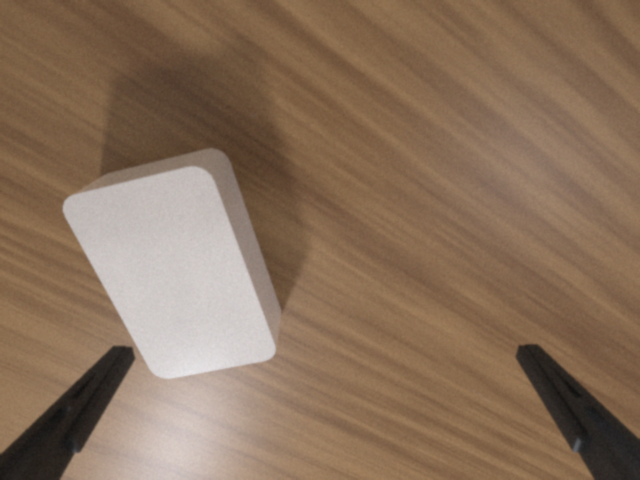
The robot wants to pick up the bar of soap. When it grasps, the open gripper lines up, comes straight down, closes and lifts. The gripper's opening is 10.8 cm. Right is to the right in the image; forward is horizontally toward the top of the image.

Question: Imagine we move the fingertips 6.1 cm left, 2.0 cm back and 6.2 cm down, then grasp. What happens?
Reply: It's held firmly, and lifts cleanly.

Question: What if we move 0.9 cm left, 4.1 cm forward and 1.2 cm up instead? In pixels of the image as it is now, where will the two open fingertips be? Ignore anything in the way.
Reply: (34, 242) and (539, 239)

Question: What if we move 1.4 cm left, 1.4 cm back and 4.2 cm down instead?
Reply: (149, 306) and (425, 305)
